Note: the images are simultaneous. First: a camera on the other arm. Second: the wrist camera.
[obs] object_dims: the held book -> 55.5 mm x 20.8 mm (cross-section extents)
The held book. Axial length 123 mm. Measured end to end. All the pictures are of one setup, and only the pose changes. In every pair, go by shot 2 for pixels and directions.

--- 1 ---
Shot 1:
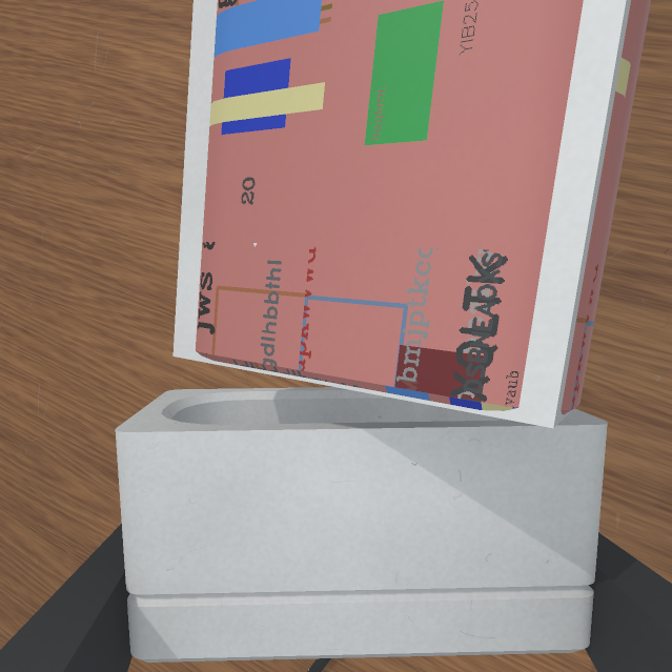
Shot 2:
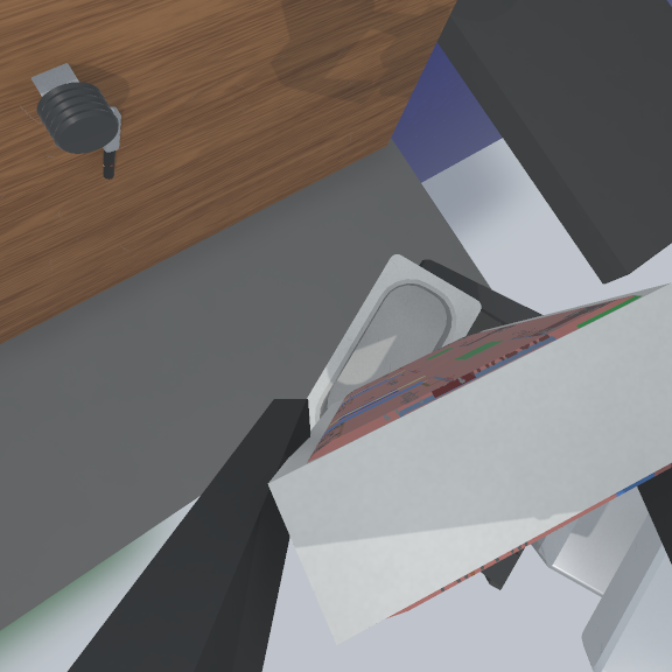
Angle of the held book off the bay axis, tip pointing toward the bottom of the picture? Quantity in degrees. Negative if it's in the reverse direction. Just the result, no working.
5
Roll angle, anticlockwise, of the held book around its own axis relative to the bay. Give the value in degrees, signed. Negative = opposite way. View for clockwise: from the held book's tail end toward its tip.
-34
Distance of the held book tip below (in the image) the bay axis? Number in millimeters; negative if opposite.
7.3
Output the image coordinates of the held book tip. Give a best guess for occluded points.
(423, 392)
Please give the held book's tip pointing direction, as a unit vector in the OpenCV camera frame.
[-0.07, 0.16, 0.98]

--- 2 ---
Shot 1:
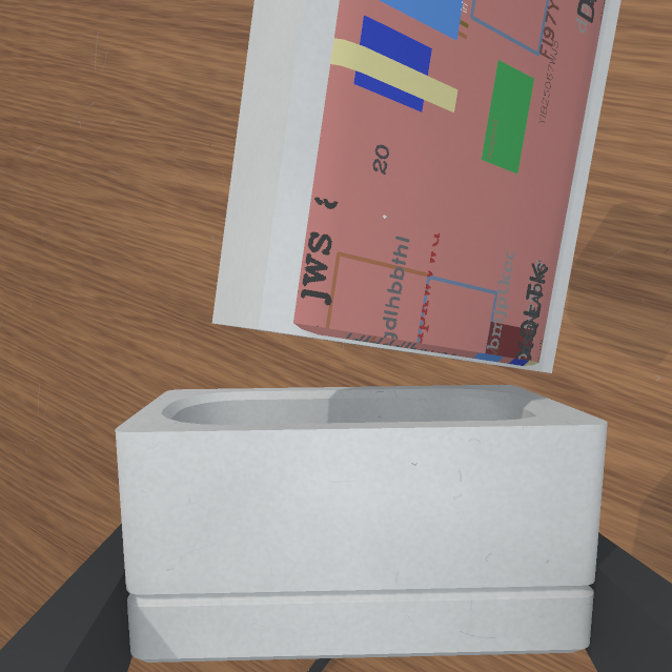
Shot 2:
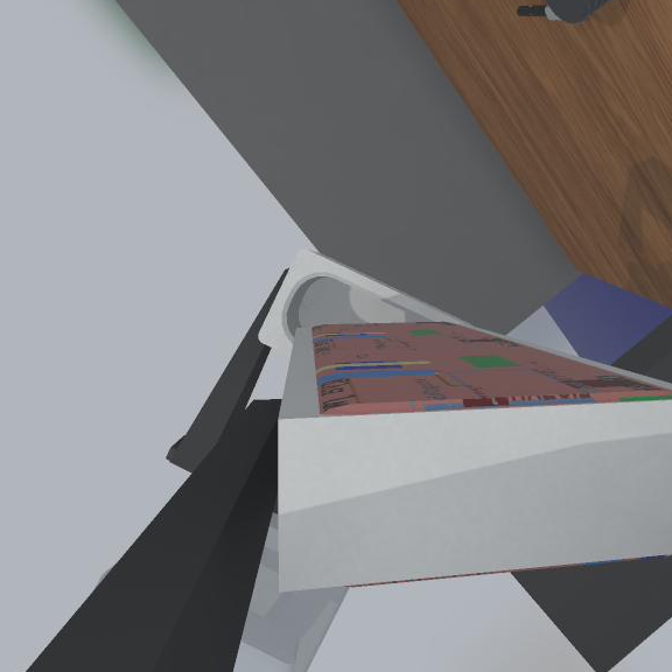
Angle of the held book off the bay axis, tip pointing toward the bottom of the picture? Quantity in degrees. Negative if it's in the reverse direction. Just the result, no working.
0
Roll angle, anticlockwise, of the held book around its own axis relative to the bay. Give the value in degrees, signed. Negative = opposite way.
26
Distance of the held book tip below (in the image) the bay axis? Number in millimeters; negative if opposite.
4.9
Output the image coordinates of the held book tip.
(384, 355)
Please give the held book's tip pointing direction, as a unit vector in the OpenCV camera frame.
[-0.17, 0.03, 0.99]

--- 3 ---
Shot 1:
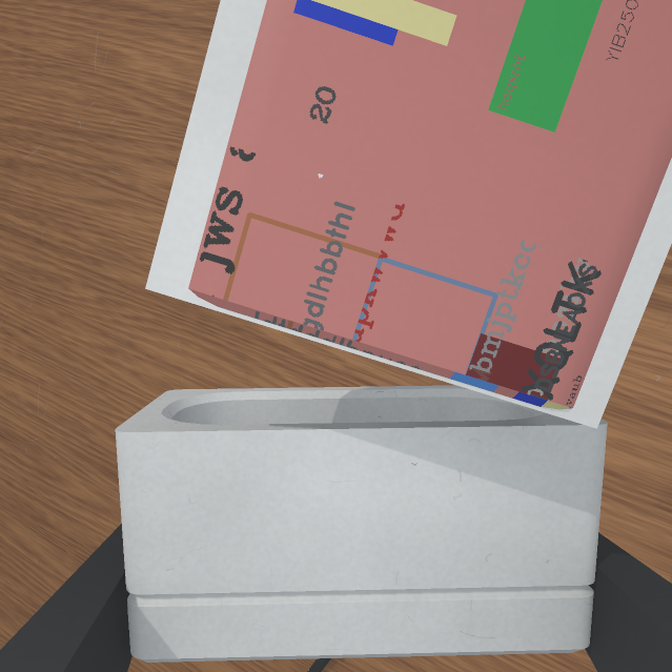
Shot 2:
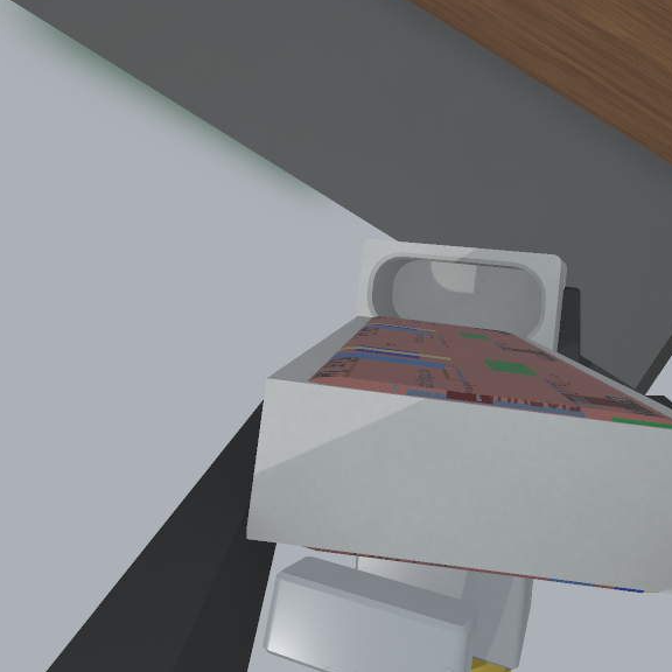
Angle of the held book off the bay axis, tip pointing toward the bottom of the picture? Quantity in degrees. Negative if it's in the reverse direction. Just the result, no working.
-2
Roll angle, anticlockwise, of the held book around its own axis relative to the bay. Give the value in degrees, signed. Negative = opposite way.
-1
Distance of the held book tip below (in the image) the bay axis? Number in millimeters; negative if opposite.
18.8
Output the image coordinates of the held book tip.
(439, 355)
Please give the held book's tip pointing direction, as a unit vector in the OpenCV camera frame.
[0.00, 0.03, 1.00]

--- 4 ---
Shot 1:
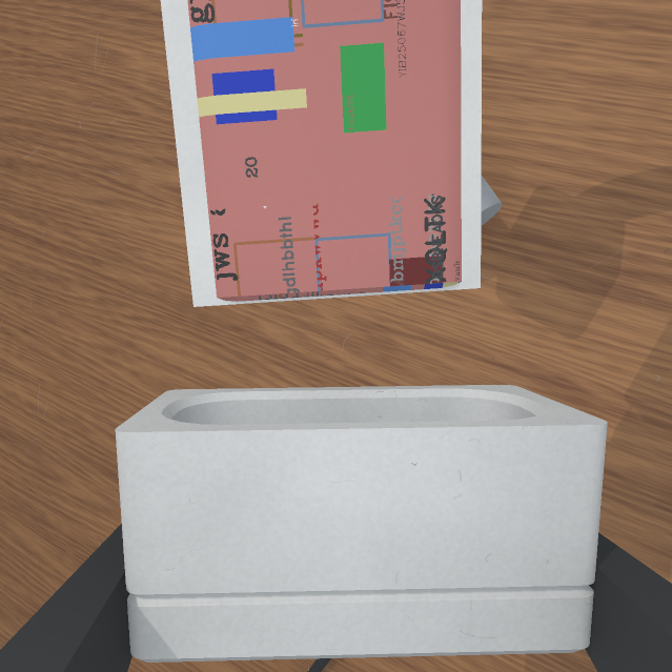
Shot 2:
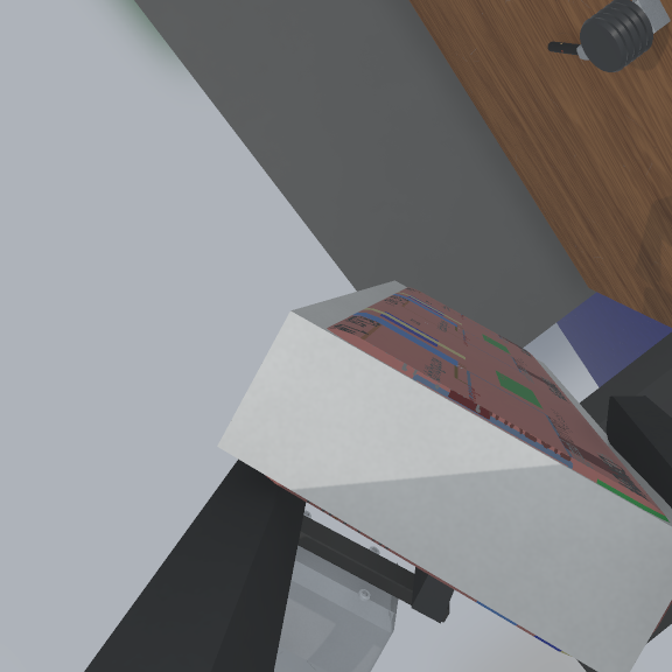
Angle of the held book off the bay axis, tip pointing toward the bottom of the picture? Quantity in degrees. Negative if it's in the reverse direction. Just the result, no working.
-1
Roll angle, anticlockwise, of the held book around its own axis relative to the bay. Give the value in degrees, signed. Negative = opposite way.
-2
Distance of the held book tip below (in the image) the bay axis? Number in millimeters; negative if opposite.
-20.9
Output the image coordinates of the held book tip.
(456, 347)
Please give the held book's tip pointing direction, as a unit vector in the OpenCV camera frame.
[0.08, 0.00, 1.00]

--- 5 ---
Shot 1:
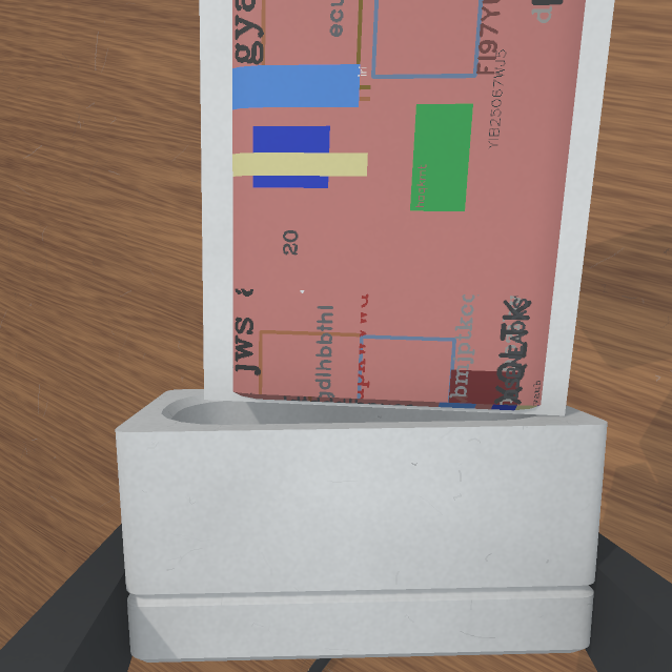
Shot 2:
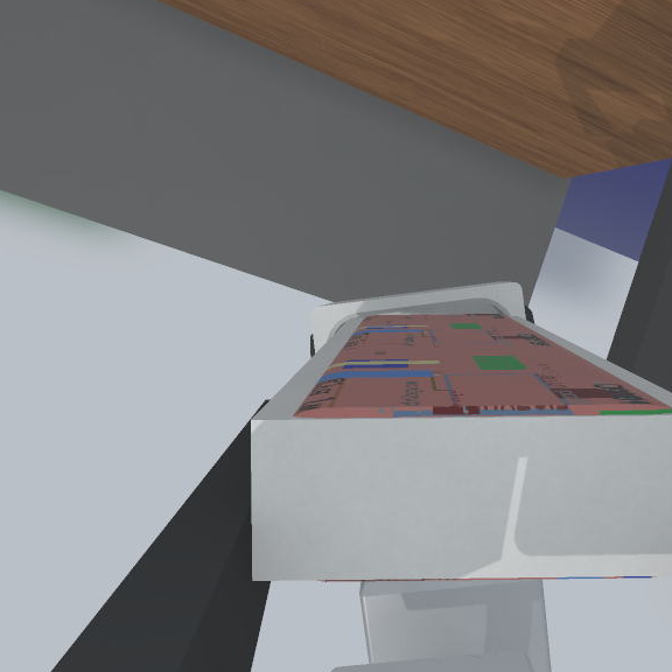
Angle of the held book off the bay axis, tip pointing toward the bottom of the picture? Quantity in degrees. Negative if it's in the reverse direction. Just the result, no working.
-2
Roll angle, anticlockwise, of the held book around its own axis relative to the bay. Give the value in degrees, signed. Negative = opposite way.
-7
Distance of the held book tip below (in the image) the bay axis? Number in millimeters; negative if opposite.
-0.7
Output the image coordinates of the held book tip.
(436, 346)
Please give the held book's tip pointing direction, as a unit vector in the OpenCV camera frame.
[0.00, 0.00, 1.00]

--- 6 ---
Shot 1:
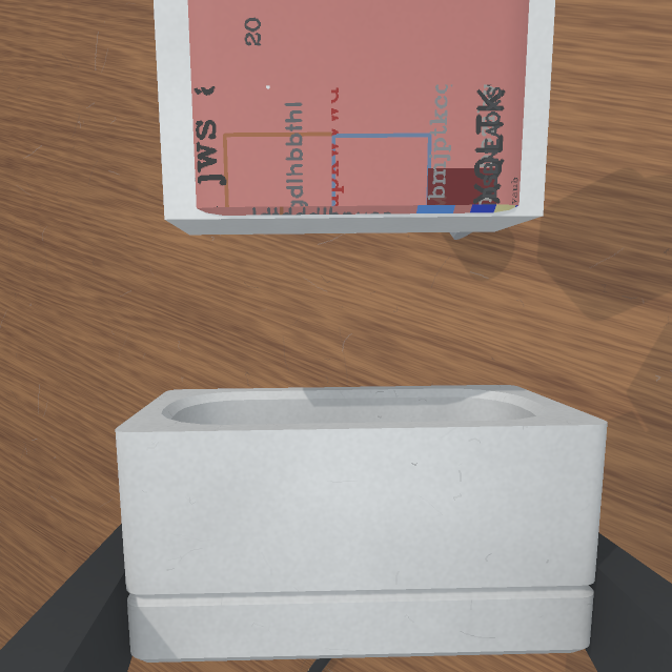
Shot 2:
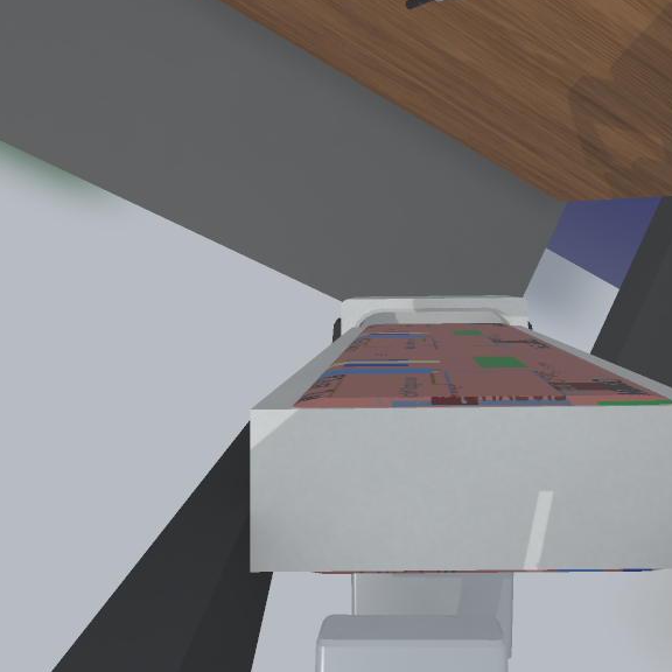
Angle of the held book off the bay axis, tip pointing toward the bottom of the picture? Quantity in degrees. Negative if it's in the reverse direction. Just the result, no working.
0
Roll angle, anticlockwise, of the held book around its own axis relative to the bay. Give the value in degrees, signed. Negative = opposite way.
0
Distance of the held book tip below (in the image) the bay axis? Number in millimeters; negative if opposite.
0.0
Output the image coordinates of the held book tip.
(438, 355)
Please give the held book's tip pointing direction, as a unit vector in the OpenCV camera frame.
[0.00, 0.03, 1.00]
